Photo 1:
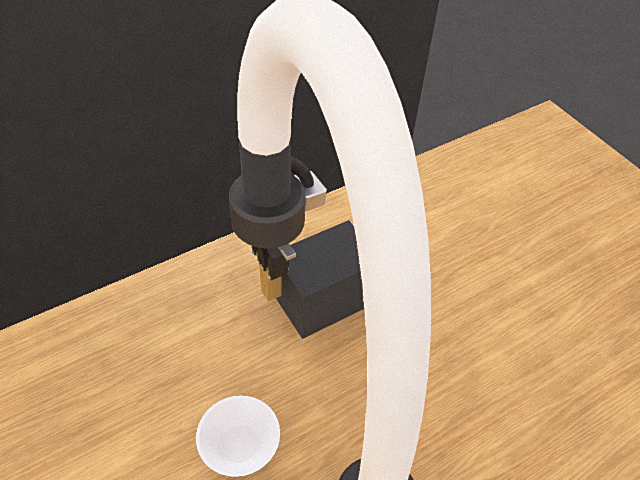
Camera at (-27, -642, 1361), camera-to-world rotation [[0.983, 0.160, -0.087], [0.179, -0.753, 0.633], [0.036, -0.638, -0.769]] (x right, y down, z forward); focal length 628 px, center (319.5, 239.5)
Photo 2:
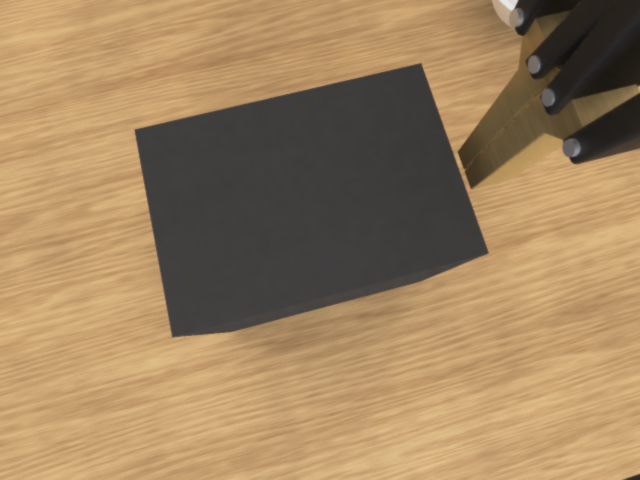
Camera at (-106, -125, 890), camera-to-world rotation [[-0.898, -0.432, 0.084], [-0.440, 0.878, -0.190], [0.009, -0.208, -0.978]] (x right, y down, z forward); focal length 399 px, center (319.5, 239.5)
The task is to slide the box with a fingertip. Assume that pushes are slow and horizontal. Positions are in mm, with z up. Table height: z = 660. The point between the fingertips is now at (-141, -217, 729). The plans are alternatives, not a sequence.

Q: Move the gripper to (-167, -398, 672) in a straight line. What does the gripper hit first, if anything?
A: The bowl

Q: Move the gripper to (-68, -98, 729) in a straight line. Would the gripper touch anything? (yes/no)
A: yes

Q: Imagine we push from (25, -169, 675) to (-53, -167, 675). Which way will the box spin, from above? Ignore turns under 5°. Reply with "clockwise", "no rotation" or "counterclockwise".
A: counterclockwise

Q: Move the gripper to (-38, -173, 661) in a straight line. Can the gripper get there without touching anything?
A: No

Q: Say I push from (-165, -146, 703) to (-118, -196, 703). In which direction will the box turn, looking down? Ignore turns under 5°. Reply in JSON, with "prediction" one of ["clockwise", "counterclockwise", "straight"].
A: {"prediction": "counterclockwise"}
